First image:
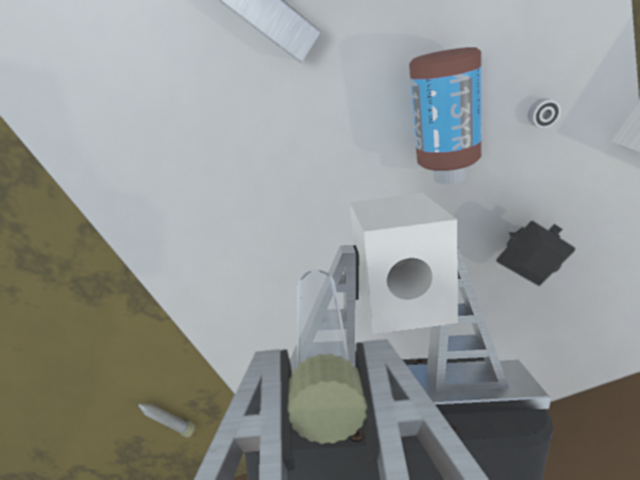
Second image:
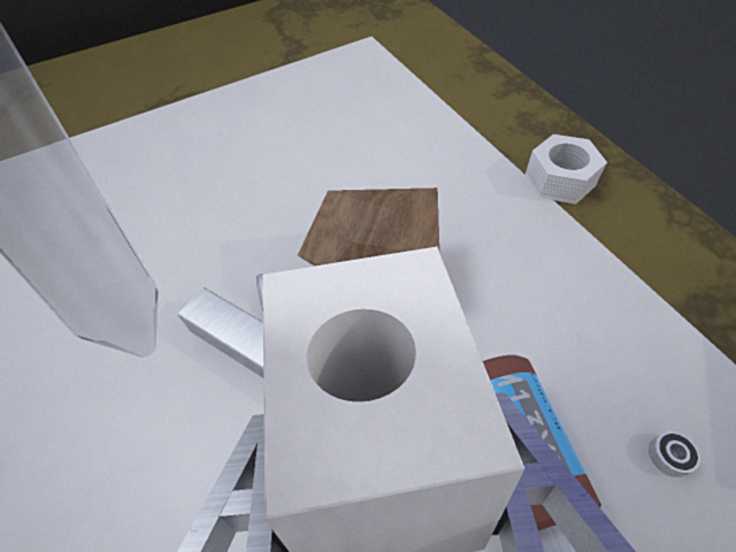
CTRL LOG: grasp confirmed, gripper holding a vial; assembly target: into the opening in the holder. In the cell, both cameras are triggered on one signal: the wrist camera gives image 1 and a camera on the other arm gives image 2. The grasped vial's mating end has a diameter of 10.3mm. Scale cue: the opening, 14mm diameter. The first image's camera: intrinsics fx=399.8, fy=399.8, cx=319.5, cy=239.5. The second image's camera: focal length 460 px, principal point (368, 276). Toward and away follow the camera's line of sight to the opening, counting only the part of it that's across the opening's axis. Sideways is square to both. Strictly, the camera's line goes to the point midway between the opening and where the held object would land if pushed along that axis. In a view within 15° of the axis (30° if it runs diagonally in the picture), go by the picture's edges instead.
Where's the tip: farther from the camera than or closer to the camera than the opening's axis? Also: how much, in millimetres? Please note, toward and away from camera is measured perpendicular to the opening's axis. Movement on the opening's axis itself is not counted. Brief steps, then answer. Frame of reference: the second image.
The second image: tip at (146, 349), opening at (361, 351)
The first image: tip at (315, 273), opening at (409, 279)
Let g be the gap along the axis, d the offset away from the second image's camera, and s the offset to the right in the second image
s ≈ -24.4 mm
In the second image it looks 4.1 mm out along the axis: 0.56 g + 0.77 d + 0.31 s = 4.1
In the first image it looks -15.1 mm out along the axis: 0.49 g - 0.87 d + 0.1 s = -15.1
Solving: g = 0.5 mm, d = 14.8 mm
Answer: Farther, 14.8 mm
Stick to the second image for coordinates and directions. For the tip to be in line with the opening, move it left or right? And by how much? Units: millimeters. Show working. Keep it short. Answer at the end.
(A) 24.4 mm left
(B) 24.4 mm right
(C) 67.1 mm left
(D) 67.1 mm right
Tip at (146, 349), opening at (361, 351)
Gap along the axis ≈ 0.2 mm
Pushed straight in, it lands at (146, 349)
Its miss has a component of 195.7 px left
Scale that way ≈ 8.02 px/mm
Offset = 195.7 / 8.02 = 24.4 mm
Answer: B
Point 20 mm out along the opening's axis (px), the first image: (430, 312)
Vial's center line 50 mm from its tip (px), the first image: (325, 389)
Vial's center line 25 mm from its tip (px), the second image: (34, 196)
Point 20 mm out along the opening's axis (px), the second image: (346, 234)
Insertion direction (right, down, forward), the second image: [0.06, 0.68, 0.73]
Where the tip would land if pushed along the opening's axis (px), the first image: (315, 272)
